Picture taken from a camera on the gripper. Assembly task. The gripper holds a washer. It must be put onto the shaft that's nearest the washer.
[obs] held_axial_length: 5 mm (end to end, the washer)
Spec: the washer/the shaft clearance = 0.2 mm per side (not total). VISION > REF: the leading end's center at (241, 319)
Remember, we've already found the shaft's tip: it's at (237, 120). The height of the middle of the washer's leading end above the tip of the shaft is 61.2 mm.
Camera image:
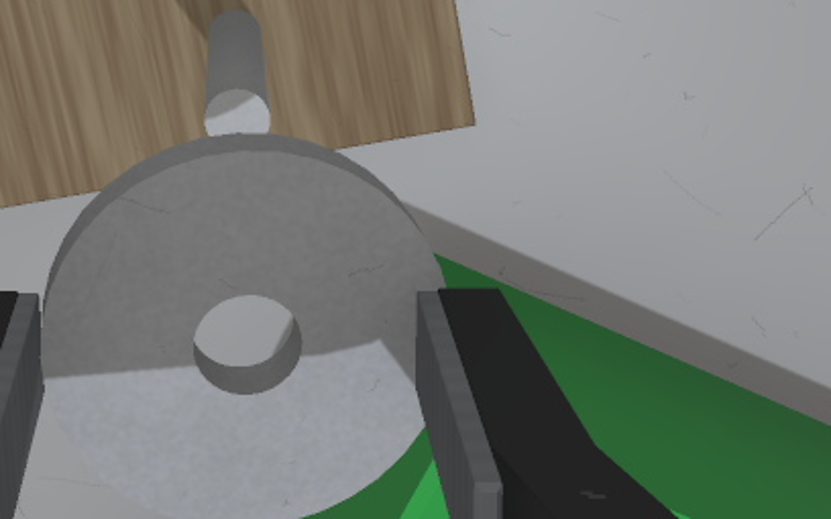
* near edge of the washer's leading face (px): (236, 132)
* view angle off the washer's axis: 30 degrees
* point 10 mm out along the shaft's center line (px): (238, 147)
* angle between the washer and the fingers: 6 degrees
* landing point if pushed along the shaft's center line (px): (235, 92)

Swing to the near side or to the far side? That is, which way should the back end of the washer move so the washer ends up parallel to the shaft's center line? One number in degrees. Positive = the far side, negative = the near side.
0

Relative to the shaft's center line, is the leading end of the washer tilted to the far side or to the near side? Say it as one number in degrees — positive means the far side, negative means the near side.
0

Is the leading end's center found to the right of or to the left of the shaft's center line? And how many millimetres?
0.1 mm left

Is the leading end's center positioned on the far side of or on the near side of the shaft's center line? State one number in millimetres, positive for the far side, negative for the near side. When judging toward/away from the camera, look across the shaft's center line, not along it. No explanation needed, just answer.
-4.1

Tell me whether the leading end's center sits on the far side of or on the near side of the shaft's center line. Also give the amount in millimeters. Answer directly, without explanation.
4.1 mm to the near side
